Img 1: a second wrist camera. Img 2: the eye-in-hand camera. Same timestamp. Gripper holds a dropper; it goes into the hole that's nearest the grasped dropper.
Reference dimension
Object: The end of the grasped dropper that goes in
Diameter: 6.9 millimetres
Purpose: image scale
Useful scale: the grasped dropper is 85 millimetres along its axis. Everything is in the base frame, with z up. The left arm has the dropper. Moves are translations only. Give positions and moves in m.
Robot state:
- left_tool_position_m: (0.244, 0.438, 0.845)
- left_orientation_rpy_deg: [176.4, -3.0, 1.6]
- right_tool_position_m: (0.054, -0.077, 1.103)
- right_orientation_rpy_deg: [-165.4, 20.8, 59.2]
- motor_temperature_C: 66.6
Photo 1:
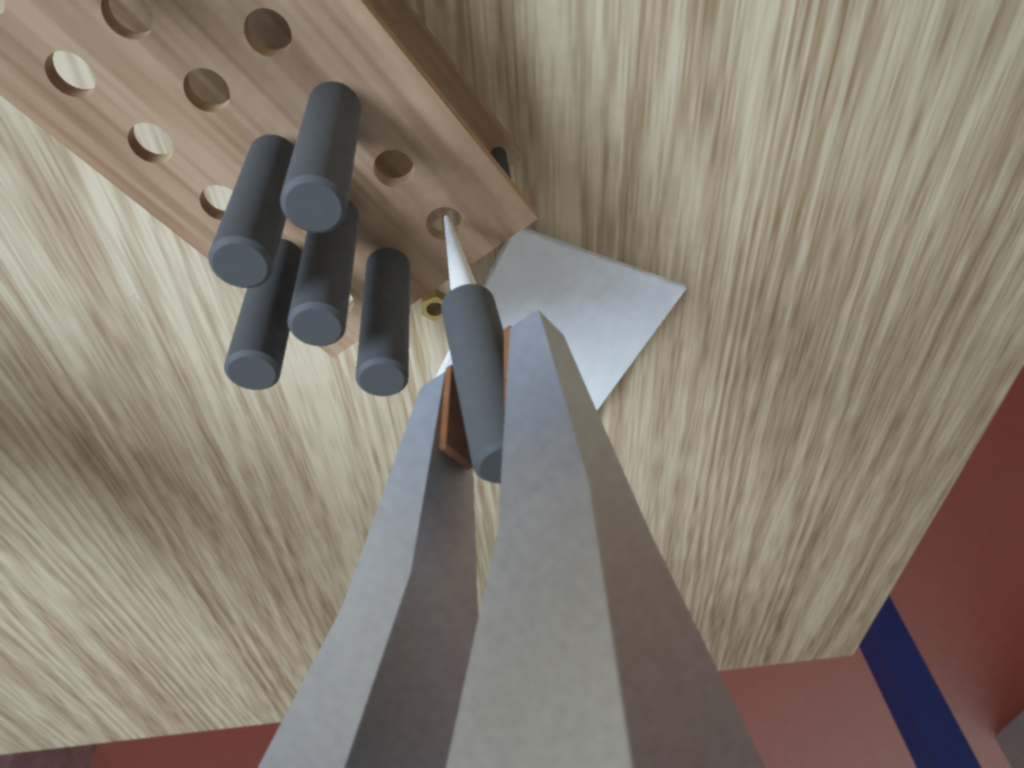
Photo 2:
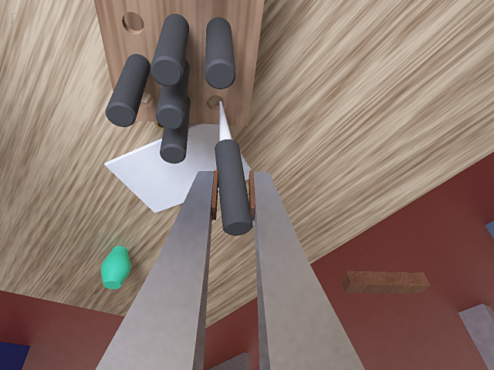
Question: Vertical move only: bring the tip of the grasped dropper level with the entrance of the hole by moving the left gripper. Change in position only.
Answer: (0.000, 0.000, -0.003)
